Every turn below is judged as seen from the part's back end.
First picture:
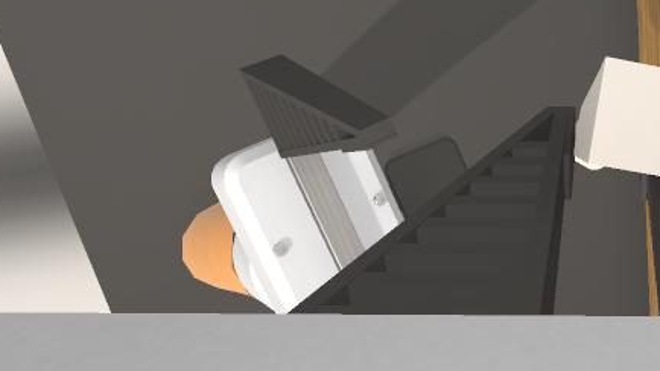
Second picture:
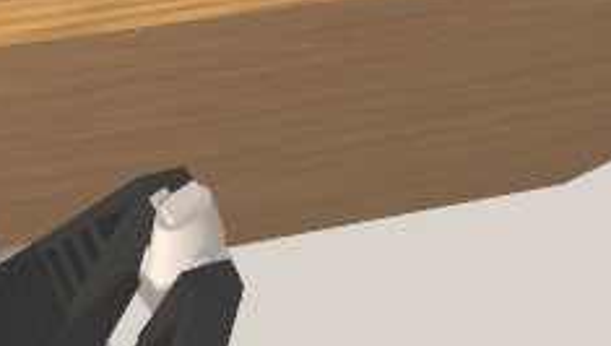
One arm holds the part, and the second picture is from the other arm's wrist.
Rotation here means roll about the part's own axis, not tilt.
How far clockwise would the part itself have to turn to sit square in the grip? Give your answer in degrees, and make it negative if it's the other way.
-10
